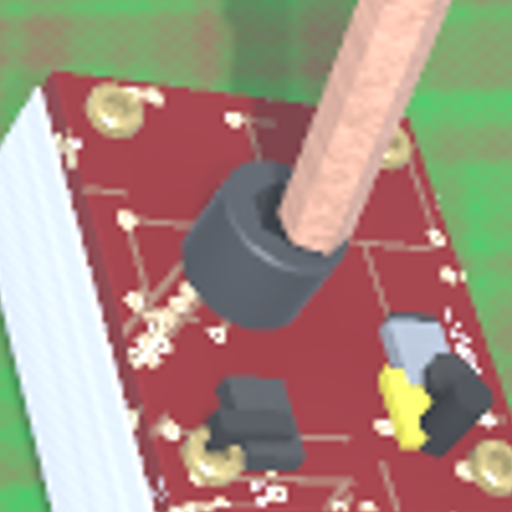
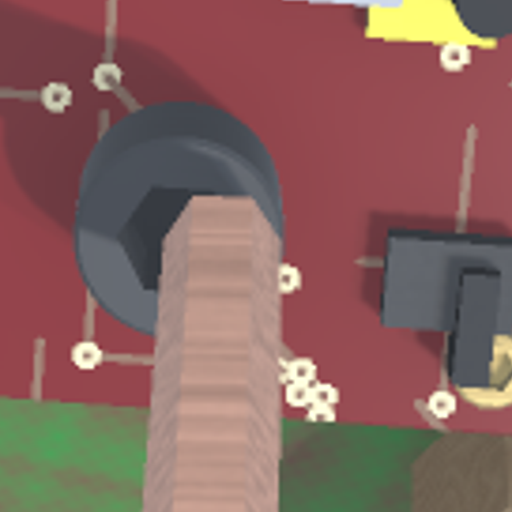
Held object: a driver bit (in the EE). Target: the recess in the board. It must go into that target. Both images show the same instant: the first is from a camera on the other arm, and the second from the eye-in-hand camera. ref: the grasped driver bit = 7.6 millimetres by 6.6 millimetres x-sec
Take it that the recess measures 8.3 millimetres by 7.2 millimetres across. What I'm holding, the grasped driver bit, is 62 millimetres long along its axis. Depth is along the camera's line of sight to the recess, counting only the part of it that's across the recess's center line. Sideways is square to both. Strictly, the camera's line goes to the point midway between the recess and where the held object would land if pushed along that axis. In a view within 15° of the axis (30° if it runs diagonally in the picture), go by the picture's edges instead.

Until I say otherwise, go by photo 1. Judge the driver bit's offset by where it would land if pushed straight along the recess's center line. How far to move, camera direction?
1.2 mm away from the camera.
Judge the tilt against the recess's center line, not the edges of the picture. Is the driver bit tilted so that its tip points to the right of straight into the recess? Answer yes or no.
yes
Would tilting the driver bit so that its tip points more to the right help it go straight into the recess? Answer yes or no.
no
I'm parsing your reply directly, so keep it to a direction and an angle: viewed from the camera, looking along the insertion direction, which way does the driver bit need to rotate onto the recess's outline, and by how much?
clockwise 5°
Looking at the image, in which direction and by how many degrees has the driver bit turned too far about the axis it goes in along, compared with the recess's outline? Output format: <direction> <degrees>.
counterclockwise 5
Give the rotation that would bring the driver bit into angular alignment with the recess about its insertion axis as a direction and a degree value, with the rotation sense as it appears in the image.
clockwise 5 deg
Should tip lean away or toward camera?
toward
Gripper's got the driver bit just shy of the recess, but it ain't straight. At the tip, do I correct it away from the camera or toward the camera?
Toward
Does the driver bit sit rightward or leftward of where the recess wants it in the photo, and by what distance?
Rightward, 2.7 mm
